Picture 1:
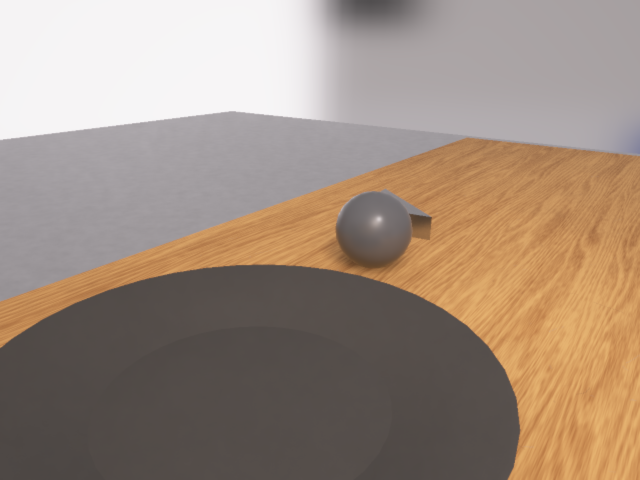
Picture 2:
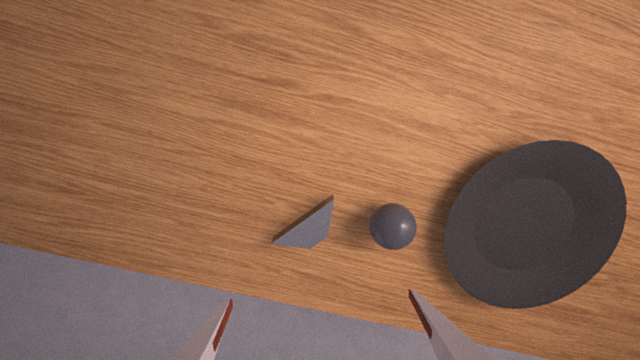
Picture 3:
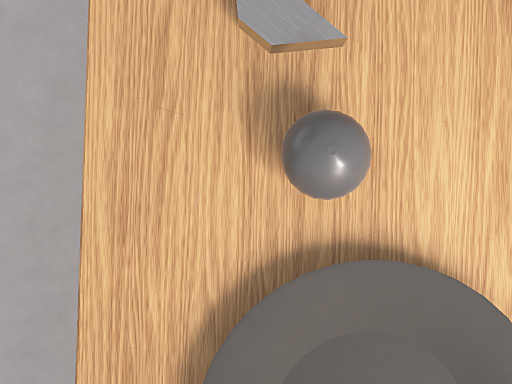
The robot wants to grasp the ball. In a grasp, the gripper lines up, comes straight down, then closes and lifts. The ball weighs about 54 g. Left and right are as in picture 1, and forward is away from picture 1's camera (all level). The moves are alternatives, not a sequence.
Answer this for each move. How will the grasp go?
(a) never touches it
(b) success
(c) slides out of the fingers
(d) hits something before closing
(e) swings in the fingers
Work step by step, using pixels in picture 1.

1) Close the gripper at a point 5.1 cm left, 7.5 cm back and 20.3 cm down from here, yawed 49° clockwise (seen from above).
Open fingertips: (366, 249) and (461, 235)
Their height above the table: 2.1 cm
Way in: a finger hits the ball at (366, 218).
Answer: d

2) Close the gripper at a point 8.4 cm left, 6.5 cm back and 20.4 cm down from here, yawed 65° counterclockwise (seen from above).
Open fingertips: (328, 226) and (415, 253)
Their height above the table: 1.9 cm
Way in: clear.
The fingers overlap it by 3.6 cm from their tips.
Width at the pads: 5.5 cm
Once gripped, the pads press on it head-on.
Weight: about 54 g
Center of mass: (373, 229), 0.1 cm horizontally from the middle of where it's gripped
The pads can hold that.
Answer: b
